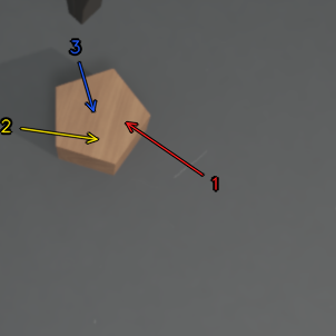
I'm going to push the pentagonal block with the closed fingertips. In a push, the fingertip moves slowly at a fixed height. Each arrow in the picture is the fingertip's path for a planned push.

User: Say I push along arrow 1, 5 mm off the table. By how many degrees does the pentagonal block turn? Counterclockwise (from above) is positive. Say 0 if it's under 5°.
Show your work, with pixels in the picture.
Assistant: The push goes from (202, 174) to (126, 123).
In the picture, it goes mostly left.
The center of mass is at (98, 123). Projected to the push's height, it's at (97, 128).
The push's line passes above the center of mass.
Pushing left, above the center of mass, turns it counterclockwise.
Answer: 16
